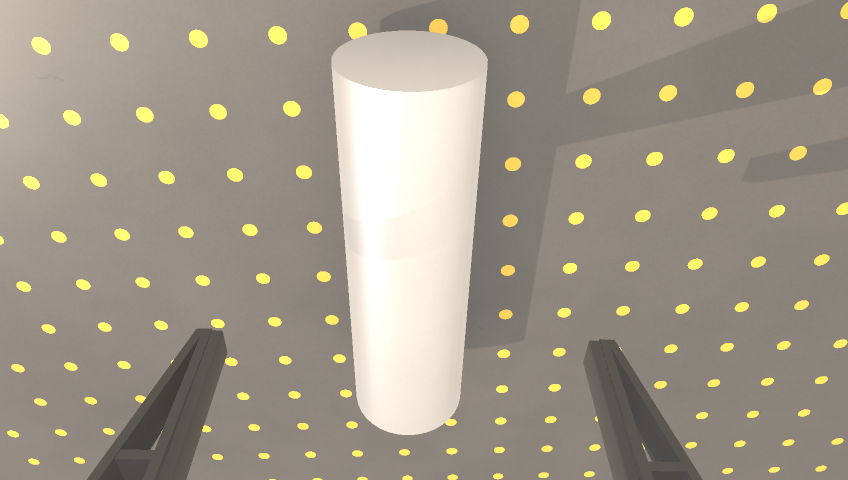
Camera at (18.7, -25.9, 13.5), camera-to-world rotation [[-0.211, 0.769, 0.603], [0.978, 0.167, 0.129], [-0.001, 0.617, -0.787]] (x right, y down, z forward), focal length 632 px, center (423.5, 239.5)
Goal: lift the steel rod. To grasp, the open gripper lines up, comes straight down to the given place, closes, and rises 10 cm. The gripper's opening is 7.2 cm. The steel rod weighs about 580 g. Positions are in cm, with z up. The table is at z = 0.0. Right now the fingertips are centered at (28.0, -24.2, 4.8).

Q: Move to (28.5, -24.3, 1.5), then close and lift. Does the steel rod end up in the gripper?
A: Yes
